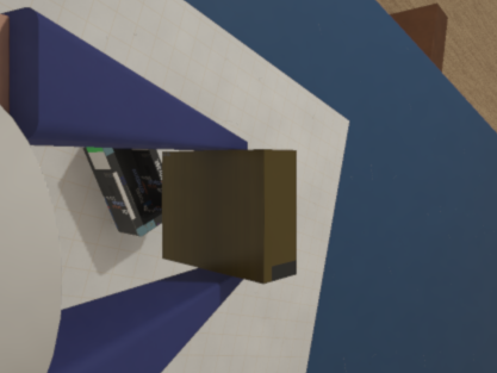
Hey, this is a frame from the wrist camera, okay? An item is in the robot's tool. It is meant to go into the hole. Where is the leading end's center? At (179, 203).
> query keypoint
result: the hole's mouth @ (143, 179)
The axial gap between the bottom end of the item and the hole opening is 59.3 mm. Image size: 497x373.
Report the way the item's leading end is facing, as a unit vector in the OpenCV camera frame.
[-0.72, 0.00, 0.70]
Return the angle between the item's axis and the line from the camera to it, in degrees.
38°
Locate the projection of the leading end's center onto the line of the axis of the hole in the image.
(213, 182)
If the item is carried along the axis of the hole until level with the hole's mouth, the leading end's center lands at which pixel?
(110, 196)
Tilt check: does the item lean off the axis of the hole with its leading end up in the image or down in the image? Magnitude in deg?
0°
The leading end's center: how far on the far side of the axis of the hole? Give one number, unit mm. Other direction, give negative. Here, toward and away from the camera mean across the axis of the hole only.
-20
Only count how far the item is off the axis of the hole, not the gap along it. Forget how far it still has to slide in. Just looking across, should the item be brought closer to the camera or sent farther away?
farther away
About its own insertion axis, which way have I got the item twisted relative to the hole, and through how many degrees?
Clockwise, through 25 degrees.
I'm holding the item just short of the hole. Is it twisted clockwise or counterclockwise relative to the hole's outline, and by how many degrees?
Clockwise, 25 degrees.
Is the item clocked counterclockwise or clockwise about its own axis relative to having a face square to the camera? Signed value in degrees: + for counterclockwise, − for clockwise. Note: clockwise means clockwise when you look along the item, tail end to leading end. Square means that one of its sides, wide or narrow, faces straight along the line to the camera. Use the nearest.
9
